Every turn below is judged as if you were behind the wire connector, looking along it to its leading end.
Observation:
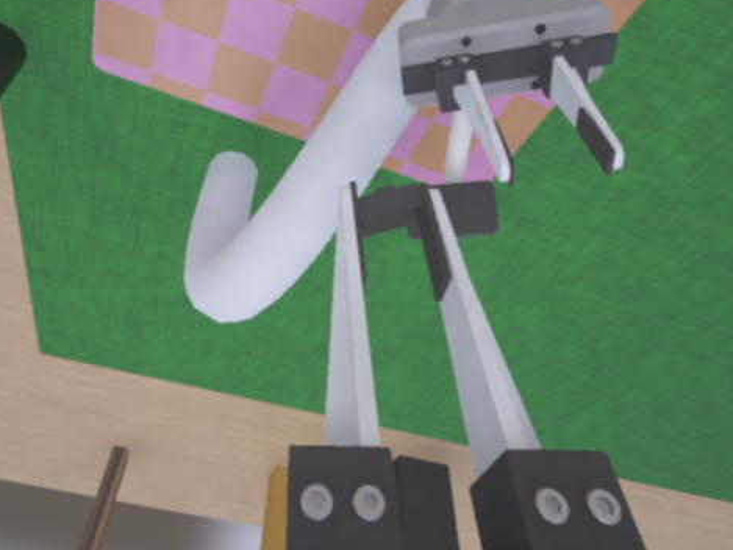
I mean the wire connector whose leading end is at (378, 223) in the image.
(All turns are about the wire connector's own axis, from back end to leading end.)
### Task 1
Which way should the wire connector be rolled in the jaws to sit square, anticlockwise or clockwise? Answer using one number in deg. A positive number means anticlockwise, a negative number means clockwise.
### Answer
-16.6
